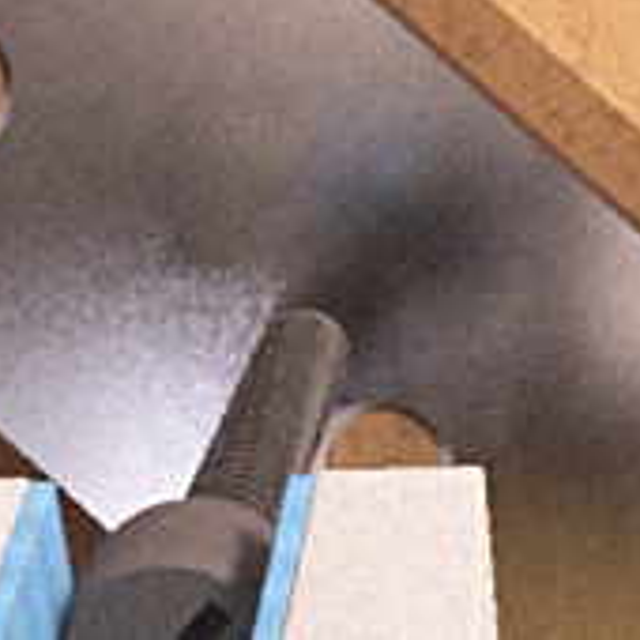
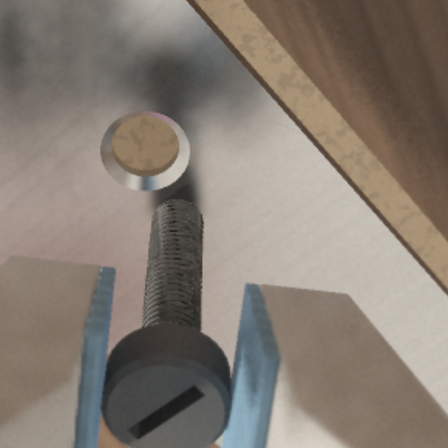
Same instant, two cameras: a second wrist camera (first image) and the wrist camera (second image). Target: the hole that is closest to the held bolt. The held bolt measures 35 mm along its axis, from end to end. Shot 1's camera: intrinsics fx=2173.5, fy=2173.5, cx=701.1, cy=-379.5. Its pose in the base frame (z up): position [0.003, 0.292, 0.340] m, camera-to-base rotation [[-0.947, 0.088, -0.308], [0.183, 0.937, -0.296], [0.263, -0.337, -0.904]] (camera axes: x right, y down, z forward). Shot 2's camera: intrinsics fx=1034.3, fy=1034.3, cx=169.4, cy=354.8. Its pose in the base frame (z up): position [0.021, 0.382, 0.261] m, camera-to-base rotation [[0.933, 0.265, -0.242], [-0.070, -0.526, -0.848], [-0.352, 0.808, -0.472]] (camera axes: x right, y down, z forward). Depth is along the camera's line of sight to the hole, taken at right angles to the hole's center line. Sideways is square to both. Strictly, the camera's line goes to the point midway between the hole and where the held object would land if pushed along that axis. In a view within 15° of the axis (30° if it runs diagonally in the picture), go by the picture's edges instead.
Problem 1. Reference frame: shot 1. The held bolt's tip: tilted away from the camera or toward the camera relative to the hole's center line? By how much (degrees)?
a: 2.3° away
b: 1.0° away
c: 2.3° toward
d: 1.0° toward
c
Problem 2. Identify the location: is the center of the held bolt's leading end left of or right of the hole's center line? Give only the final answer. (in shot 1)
Left
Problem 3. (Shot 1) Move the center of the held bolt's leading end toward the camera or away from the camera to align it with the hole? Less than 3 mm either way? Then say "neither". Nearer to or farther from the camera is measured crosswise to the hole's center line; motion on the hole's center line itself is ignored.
Away
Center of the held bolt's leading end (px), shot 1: (304, 352)
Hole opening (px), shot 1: (379, 477)
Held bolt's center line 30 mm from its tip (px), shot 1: (193, 612)
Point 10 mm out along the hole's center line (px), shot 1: (345, 547)
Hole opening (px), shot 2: (145, 152)
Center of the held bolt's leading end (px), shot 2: (177, 221)
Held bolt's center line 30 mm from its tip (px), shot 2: (167, 379)
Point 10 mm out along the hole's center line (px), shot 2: (143, 201)
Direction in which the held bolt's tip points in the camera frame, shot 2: [0.04, -0.58, 0.81]
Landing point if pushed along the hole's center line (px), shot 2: (177, 219)
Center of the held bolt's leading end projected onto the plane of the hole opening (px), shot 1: (305, 350)
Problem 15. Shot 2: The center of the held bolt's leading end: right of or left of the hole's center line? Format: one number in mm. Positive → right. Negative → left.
3.7
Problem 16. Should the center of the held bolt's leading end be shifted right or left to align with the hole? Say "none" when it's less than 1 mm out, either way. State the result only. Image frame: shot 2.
Left
